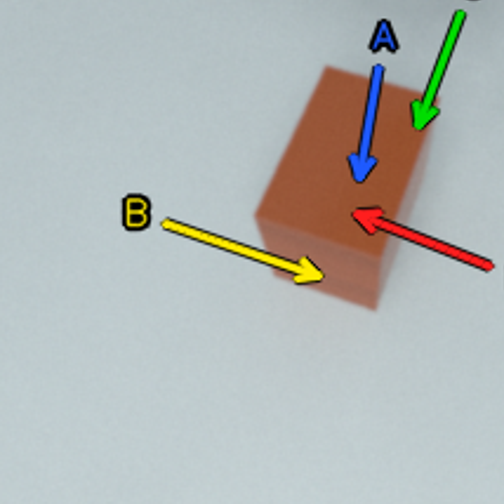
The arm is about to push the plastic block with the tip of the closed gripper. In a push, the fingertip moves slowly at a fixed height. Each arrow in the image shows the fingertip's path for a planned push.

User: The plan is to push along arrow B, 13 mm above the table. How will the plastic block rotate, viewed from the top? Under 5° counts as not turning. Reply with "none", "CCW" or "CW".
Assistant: CCW
